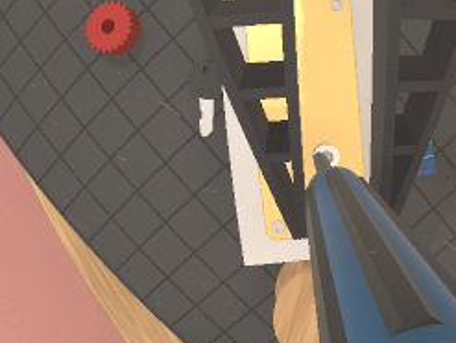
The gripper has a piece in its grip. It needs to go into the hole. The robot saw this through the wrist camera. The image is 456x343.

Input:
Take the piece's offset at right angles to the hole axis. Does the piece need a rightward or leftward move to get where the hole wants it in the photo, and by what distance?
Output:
Rightward, 3 mm

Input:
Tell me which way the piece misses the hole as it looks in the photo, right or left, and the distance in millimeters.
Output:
Left, 3 millimeters

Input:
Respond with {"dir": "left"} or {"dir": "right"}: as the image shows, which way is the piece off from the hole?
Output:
{"dir": "left"}
